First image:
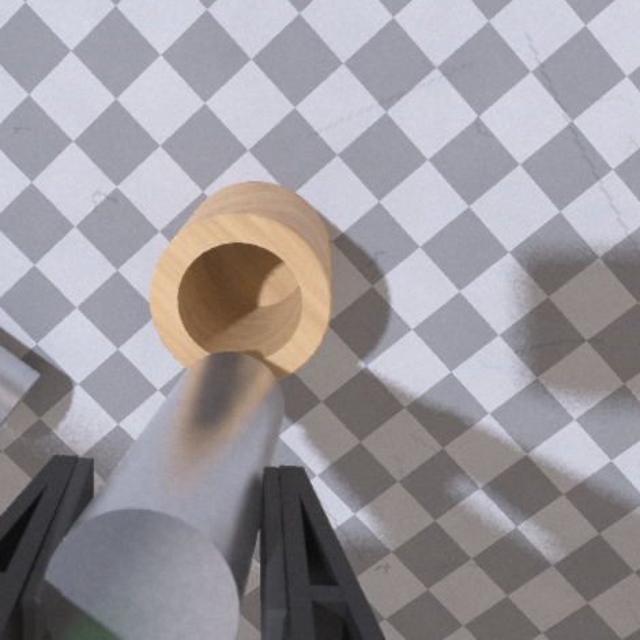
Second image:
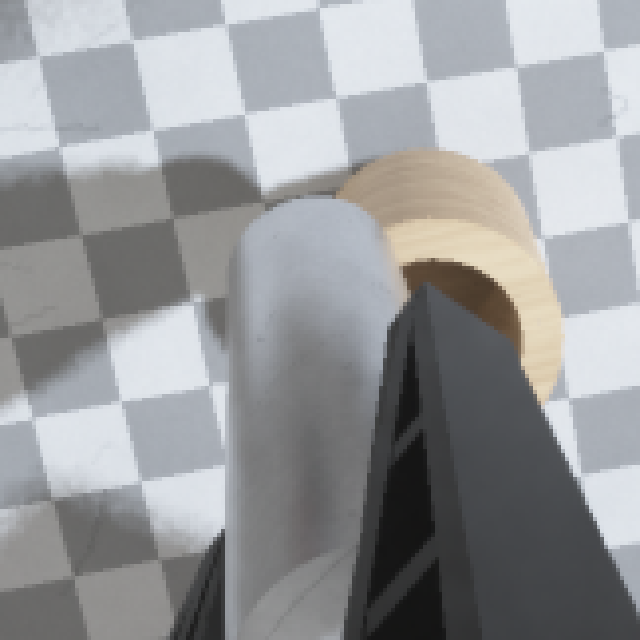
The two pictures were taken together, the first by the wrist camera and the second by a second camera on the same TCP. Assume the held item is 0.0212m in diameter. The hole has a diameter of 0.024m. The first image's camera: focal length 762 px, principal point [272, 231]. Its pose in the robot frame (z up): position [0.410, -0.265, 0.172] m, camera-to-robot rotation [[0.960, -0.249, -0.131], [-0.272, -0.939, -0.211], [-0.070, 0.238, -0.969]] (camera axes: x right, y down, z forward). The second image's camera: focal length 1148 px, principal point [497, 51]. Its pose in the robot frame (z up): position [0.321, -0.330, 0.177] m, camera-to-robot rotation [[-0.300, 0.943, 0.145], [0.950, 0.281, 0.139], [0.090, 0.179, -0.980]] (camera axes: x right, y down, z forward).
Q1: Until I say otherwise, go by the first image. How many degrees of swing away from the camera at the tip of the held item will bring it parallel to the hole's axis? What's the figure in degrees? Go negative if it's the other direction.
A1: -8
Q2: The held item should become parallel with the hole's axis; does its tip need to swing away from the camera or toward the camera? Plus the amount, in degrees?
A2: toward, 8 deg
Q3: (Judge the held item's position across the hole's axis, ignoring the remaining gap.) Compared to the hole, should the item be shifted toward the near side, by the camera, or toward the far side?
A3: Toward the near side, 18.8 mm.
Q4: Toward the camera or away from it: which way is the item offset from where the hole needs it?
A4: Away
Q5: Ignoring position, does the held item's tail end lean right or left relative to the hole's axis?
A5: left
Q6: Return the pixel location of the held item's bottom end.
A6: [229, 405]
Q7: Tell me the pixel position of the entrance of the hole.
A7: [239, 303]
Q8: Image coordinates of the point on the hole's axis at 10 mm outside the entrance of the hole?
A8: [233, 322]
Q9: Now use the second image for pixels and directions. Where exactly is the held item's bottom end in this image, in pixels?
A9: [313, 276]
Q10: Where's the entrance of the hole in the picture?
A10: [433, 346]
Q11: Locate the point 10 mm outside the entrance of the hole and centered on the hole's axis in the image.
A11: [436, 381]
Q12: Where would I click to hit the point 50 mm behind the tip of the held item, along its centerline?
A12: [354, 530]
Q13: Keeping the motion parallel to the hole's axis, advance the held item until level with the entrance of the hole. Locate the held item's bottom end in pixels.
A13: [315, 263]
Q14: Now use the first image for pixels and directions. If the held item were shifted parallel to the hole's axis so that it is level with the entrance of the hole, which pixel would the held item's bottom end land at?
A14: [232, 395]
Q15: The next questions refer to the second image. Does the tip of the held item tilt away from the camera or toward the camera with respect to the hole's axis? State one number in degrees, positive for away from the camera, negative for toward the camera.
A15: -3
